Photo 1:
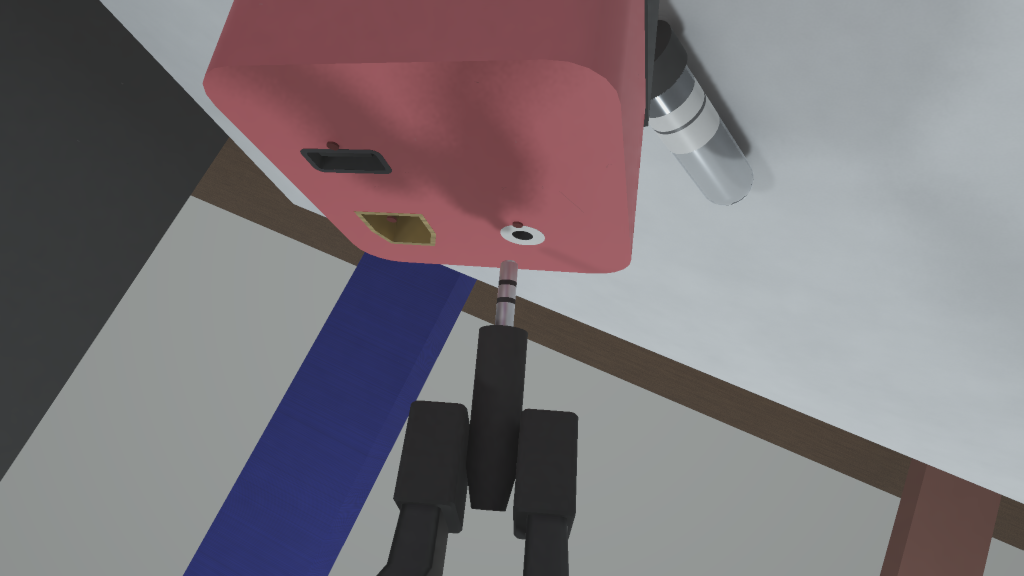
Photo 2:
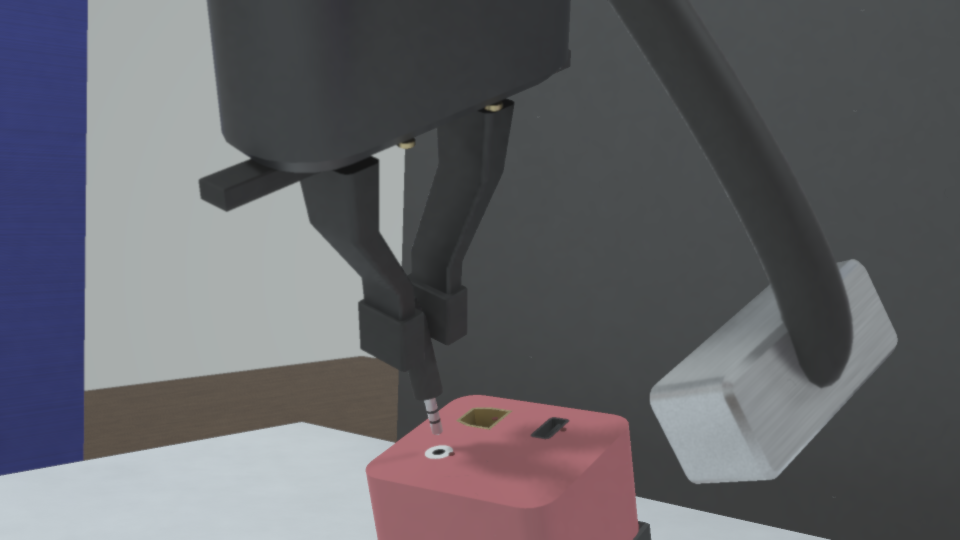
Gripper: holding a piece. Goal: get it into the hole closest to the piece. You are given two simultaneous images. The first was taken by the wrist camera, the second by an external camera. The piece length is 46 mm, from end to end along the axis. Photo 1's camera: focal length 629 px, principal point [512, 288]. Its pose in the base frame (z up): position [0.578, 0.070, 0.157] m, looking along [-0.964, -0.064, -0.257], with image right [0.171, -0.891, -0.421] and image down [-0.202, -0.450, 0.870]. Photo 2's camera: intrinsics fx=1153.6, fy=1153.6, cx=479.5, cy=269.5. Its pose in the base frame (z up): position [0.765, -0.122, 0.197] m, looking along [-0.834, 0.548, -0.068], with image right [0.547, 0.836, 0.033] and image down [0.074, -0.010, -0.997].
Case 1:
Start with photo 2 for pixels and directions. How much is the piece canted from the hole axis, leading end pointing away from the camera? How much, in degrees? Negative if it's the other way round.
1.1
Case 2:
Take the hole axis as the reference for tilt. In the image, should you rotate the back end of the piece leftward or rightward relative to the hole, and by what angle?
Rightward, 4.3°
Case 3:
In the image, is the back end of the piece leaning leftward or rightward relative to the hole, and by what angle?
Leftward, 4.3°
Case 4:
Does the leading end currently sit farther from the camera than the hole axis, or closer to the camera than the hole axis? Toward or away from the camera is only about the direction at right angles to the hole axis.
farther
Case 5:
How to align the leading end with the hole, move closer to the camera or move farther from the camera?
closer
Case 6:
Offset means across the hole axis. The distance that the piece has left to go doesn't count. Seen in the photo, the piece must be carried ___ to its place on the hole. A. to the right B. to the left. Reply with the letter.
B
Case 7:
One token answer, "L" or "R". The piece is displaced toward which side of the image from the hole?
R
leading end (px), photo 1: [509, 262]
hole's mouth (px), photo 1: [522, 235]
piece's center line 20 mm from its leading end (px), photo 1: [500, 362]
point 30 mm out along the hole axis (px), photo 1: [498, 385]
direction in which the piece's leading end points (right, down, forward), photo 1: [0.08, -0.95, 0.31]
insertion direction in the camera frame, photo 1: [0.15, -0.93, 0.34]
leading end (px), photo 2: [437, 433]
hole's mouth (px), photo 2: [438, 452]
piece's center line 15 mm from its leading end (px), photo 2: [427, 390]
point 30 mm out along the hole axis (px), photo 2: [425, 363]
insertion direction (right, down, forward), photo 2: [0.13, 0.94, 0.31]
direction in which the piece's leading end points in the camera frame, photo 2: [0.20, 0.92, 0.33]
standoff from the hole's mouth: 5.5 mm
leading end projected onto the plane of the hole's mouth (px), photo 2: [440, 449]
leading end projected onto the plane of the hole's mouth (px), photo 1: [513, 236]
